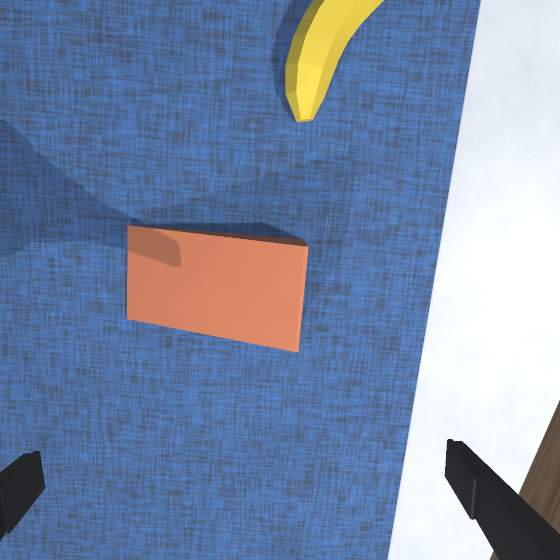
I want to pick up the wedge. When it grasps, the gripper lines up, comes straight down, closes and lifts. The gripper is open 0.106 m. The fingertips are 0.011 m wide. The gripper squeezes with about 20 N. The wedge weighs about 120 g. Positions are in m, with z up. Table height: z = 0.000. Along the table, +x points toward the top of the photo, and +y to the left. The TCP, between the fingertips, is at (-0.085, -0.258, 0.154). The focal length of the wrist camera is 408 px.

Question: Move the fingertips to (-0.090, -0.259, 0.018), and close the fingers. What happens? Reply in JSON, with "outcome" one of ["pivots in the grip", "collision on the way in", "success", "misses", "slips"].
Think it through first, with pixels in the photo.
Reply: Open fingertips: (174, 326) and (352, 321)
Their height above the table: 0.018 m
Way in: clear.
The fingers overlap it by 0.020 m from their tips.
They meet a corner or a slope.
That's too steep for friction to hold.
Answer: {"outcome": "slips"}

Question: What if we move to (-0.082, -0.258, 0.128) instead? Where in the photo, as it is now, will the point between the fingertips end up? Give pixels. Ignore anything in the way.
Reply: (250, 405)

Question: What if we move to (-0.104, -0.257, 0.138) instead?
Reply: (248, 485)

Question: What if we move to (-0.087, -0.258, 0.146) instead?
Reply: (247, 453)
